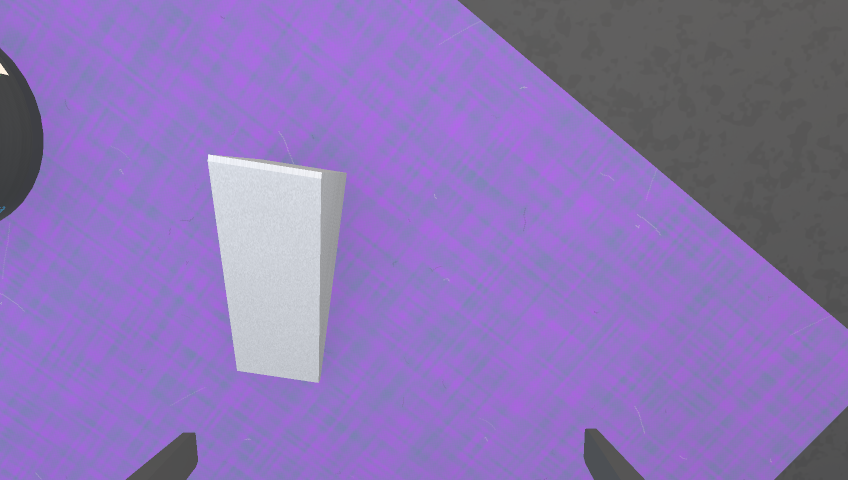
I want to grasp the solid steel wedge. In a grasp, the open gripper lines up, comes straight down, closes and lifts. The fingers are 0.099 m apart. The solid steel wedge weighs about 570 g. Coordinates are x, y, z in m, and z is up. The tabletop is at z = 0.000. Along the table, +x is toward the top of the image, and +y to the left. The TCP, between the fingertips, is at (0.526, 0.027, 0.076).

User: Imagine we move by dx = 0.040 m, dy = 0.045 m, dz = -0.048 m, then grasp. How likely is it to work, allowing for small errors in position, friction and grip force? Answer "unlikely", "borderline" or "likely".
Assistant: borderline

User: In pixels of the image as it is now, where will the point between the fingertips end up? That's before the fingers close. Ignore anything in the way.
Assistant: (272, 254)

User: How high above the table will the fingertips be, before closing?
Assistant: 0.028 m
